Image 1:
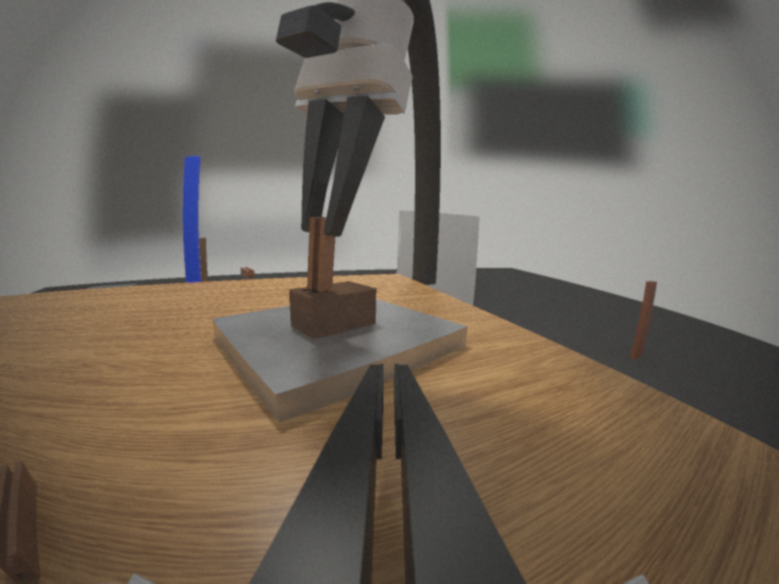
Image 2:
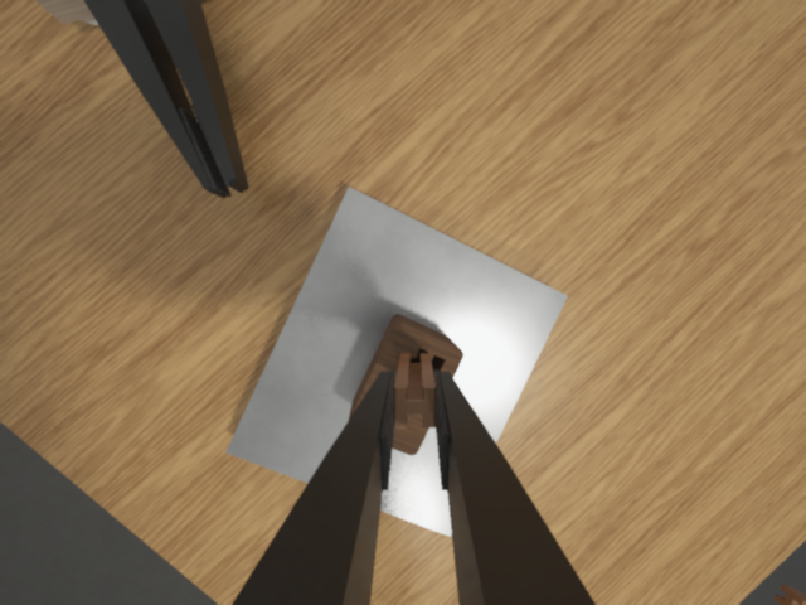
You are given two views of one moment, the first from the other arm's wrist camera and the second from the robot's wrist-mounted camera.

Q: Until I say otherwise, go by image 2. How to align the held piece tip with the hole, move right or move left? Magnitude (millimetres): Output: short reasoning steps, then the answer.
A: Leading end at (415, 367), hole at (424, 367)
Gap along the axis ≈ 2.2 mm
Pushed straight in, it lands at (414, 366)
Its miss has a component of 8.8 px left
Scale that way ≈ 1.91 px/mm
Offset = 8.8 / 1.91 = 4.6 mm
So: 4.6 mm right

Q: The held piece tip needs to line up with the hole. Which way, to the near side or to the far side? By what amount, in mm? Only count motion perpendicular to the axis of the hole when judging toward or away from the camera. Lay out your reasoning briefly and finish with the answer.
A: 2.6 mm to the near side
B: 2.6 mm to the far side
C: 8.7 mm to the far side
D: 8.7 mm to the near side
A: Image 2: leading end at (415, 367), hole at (424, 367)
Image 1: leading end at (319, 288), hole at (315, 290)
Let g be the gap along the axis, d the offset away from image 2's camera, and s the offset to the right in image 2
s ≈ -4.6 mm
In image 2 it looks -2.0 mm out along the axis: 0.32 g + 0.95 d + 0.04 s = -2.0
In image 1 it looks 1.3 mm out along the axis: 0.98 g + 0.21 d + 0.06 s = 1.3
Solving: g = 2.2 mm, d = -2.6 mm
So: B

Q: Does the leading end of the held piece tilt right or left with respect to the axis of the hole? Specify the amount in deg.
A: 4° right

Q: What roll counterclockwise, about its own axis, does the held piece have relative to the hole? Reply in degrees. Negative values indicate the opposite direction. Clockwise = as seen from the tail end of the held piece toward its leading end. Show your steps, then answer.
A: Across its leading end, its midline runs from (402, 367) to (428, 367)
Matched to the hole, that would run from (403, 362) to (427, 373)
So it's rolled about 25° counterclockwise
So: 25
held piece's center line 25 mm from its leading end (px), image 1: (321, 257)
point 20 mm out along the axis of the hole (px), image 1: (314, 265)
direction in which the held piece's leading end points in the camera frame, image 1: [-0.11, 0.95, 0.31]
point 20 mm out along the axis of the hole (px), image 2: (430, 381)
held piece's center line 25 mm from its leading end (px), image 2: (415, 381)
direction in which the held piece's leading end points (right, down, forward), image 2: [0.00, -0.02, 1.00]
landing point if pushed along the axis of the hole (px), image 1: (319, 291)

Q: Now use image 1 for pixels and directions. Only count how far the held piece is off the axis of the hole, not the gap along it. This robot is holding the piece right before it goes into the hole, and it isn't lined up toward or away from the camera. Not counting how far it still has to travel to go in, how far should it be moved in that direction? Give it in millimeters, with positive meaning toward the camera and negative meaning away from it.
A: -3.7 mm

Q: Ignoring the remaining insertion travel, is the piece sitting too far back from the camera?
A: No.
